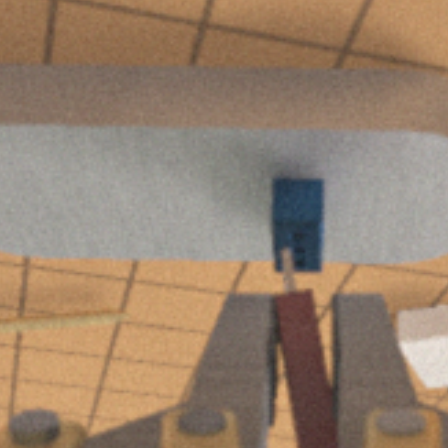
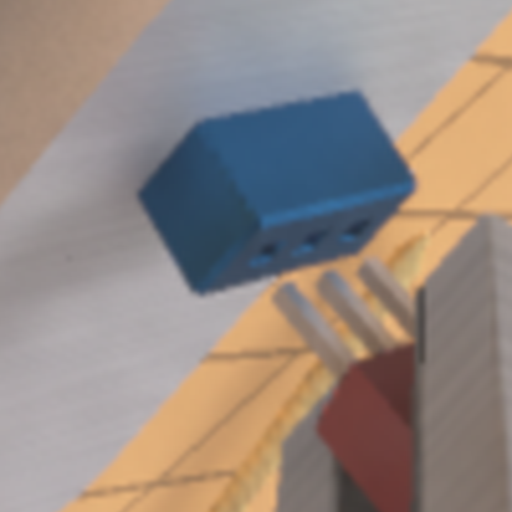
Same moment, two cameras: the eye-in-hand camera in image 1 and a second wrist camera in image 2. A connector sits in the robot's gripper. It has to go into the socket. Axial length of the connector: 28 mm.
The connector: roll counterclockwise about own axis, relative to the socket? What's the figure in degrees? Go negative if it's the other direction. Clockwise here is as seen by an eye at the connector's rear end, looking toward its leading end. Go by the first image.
-0.1
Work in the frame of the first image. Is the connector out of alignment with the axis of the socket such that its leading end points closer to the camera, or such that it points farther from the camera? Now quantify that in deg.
Closer, 0.5°
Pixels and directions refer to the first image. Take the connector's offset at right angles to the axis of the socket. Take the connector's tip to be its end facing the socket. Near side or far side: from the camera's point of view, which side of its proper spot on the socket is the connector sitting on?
Far side
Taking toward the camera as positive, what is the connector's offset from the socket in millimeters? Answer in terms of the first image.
-1.1 mm
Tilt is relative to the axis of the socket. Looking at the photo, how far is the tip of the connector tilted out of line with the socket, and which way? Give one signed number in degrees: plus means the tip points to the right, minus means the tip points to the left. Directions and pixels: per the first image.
-10.7°
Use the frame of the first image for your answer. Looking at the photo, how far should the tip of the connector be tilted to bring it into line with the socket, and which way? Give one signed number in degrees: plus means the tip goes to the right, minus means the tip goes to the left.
10.7°
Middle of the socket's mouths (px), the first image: (297, 250)
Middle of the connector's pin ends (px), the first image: (286, 264)
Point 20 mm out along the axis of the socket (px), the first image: (293, 399)
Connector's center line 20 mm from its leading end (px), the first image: (312, 412)
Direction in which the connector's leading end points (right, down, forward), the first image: [-0.16, -0.88, 0.45]
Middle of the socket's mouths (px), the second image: (312, 242)
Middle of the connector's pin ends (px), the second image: (324, 277)
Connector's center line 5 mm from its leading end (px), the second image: (383, 346)
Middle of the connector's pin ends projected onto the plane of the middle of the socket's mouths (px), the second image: (310, 255)
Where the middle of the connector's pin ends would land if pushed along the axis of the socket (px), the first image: (286, 254)
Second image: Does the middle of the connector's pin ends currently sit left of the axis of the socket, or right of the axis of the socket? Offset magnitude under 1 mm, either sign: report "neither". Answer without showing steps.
neither
